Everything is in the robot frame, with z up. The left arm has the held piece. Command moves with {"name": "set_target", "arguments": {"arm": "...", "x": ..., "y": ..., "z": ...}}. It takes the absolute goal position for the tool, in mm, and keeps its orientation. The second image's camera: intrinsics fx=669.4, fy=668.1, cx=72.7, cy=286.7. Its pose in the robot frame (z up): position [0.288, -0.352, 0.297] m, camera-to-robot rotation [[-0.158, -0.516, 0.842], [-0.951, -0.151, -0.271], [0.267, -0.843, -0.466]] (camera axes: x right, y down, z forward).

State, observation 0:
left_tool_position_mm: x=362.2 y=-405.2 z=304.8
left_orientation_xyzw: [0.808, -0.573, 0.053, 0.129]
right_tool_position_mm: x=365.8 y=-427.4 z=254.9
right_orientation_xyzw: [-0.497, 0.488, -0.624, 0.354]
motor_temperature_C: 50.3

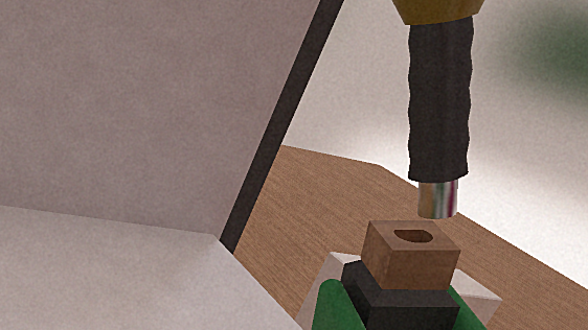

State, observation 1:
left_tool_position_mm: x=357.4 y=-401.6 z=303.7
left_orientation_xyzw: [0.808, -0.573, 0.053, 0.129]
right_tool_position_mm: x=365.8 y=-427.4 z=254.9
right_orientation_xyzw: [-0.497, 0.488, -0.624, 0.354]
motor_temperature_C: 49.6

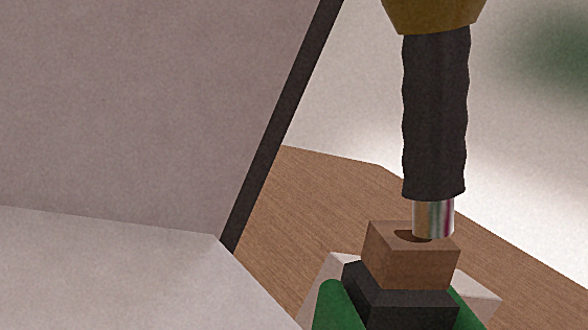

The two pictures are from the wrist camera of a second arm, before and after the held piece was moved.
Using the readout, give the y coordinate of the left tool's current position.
-401.6

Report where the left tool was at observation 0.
x=362.2 y=-405.2 z=304.8

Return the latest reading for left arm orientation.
[0.808, -0.573, 0.053, 0.129]
